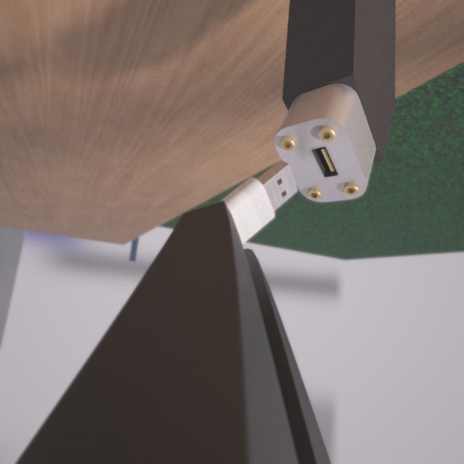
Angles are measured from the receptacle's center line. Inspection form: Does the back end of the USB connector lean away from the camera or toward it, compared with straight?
The back end leans 14° away from the camera.

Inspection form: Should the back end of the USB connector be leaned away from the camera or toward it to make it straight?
The back end should be leaned 14° toward the camera.

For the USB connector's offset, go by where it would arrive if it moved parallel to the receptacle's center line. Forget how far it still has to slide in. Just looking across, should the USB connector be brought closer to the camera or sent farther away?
closer

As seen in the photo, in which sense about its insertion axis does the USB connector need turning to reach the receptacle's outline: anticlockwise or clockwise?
anticlockwise

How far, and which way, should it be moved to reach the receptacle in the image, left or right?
9.3 mm right

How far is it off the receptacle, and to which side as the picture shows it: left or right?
9.3 mm to the left

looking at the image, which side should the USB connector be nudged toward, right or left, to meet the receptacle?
right

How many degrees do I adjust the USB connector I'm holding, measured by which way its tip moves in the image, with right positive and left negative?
-26°

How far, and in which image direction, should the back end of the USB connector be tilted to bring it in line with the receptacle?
26° to the right
